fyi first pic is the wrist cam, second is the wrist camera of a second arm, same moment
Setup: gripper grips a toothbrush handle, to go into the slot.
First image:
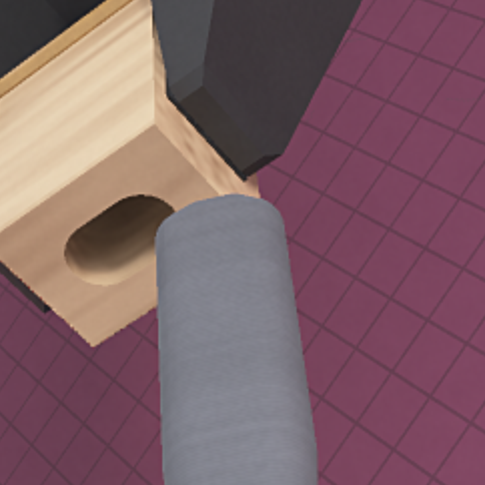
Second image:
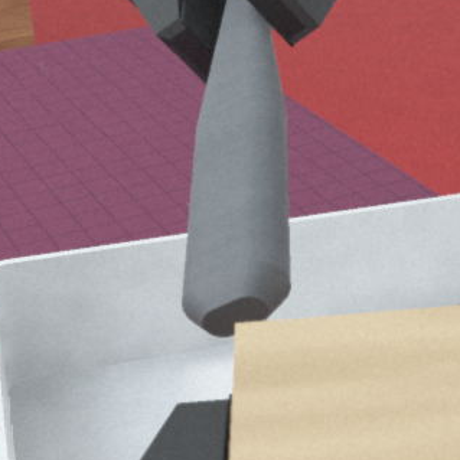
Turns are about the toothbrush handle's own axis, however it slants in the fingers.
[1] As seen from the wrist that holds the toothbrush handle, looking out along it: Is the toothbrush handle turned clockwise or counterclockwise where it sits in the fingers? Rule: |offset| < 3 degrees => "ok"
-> Counterclockwise

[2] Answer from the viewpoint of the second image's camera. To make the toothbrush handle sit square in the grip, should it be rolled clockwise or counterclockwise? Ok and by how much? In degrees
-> Counterclockwise, 9.2 degrees

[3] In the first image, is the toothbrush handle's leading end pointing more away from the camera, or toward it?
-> Away

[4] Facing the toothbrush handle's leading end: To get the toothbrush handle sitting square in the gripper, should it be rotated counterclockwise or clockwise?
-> Counterclockwise
